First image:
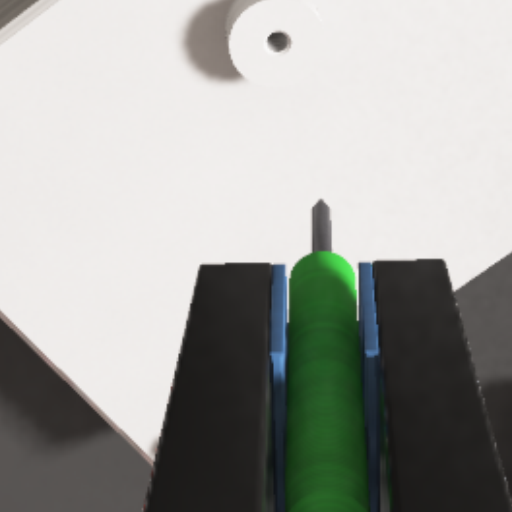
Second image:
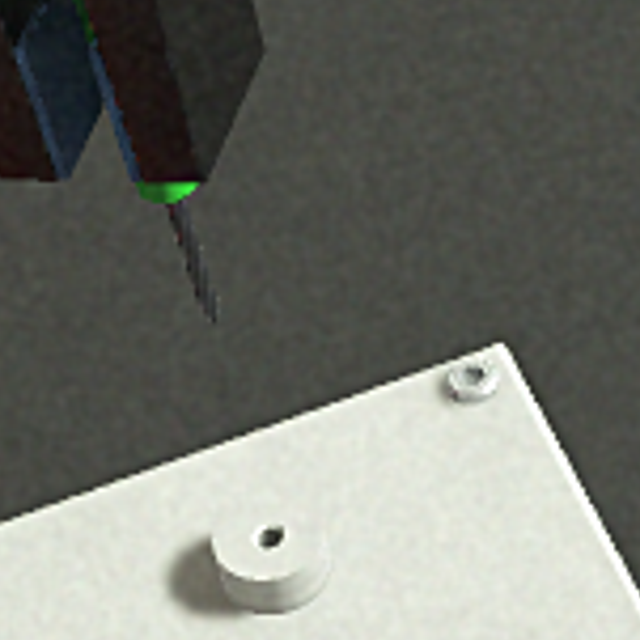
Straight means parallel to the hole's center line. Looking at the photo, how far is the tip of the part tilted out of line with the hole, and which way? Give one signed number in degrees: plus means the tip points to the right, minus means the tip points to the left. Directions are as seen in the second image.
4°
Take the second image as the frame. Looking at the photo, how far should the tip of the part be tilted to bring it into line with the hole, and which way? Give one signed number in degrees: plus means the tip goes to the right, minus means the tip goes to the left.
-4°
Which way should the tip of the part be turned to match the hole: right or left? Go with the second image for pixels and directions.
Left
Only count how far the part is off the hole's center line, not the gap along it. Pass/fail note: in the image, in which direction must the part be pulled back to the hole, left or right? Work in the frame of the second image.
Right
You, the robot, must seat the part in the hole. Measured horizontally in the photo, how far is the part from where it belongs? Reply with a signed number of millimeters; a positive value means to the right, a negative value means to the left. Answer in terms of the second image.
-1 mm
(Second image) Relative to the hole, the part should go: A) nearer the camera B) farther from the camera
B
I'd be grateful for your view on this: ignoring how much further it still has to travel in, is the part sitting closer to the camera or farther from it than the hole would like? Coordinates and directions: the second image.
closer
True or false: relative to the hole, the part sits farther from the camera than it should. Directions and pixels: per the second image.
False
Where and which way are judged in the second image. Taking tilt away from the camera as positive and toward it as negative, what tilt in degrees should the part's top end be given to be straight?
-7°
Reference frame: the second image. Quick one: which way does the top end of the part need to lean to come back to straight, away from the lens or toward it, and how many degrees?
Toward the lens, 7°
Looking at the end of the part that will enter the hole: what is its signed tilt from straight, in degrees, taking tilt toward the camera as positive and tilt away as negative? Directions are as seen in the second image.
7°
